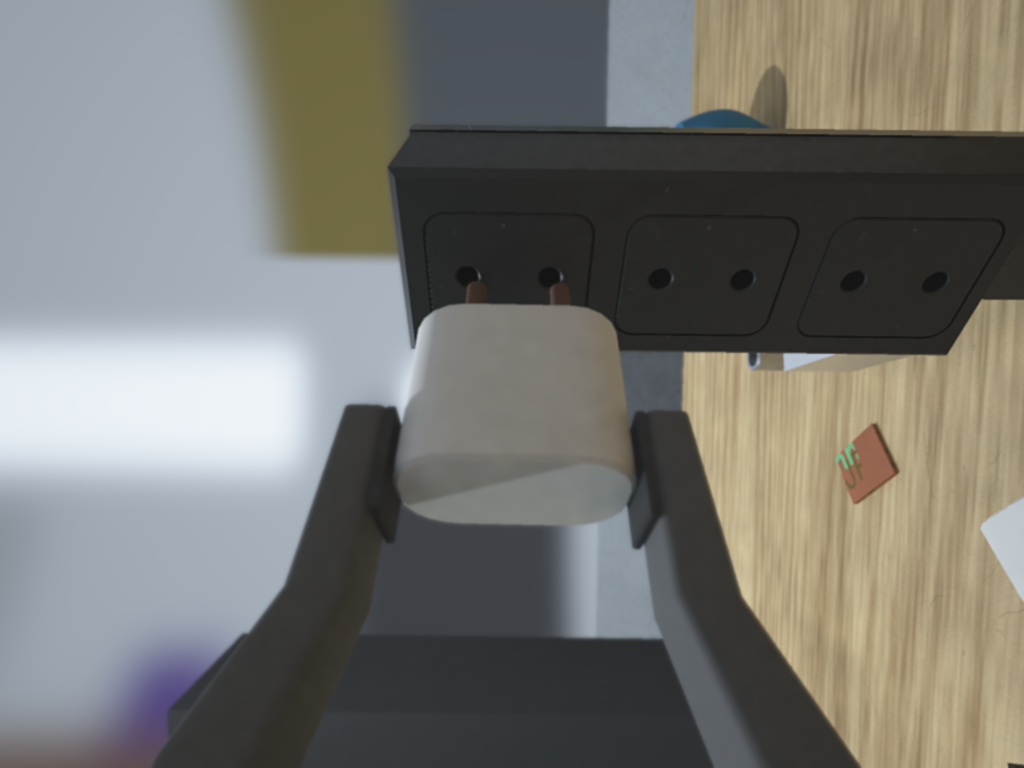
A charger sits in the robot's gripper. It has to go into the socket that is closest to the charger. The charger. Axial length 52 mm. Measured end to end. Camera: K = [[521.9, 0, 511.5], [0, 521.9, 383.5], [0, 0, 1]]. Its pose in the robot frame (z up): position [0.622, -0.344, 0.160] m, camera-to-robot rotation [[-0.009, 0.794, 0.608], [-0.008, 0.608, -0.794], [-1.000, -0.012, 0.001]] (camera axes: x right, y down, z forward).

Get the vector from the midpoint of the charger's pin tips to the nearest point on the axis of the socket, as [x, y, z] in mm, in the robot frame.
[-1.6, 0.0, 2.3]
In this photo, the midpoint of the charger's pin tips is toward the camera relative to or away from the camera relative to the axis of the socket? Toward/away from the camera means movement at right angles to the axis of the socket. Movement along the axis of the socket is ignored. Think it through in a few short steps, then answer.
Leading end at [518, 287], socket at [508, 277]
Gap along the axis ≈ 1.9 mm
Pushed straight in, it lands at [518, 284]
Its miss has a component of 6.1 px away from the camera
Scale that way ≈ 3.94 px/mm
Offset = 6.1 / 3.94 = 1.5 mm
=> away
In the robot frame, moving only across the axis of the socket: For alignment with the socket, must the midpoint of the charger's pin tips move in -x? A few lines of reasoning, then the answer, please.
Move right ≈ -2.3 mm, along [0.00, 0.00, -1.00]
Move away from the camera ≈ -1.6 mm, along [1.00, 0.00, 0.00]
x: -2.3 × 0.0 + -1.6 × 1.0 = -1.6 mm
=> yes
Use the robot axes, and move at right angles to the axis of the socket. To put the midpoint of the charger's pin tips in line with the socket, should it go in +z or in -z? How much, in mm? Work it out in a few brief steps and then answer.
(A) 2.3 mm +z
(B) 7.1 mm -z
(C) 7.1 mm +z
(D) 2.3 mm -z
Move right ≈ -2.3 mm, along [0.00, 0.00, -1.00]
Move away from the camera ≈ -1.6 mm, along [1.00, 0.00, 0.00]
z: -2.3 × -1.0 + -1.6 × 0.0 = 2.3 mm
=> A
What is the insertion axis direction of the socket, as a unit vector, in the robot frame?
[0.00, -1.00, 0.00]
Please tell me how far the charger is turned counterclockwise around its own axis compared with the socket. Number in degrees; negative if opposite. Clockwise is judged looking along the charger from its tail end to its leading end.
0
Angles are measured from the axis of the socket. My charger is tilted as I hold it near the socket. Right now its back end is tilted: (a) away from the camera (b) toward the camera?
a
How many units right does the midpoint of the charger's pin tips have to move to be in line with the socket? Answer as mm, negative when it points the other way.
-2.3
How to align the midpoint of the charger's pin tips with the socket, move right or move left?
left
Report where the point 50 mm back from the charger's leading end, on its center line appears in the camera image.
[514, 485]
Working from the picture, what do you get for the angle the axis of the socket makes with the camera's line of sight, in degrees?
26°
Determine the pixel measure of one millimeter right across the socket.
4.3
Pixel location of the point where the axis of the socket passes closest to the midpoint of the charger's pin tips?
[508, 281]
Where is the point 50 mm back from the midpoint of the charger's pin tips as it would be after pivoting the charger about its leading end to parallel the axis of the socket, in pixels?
[518, 437]
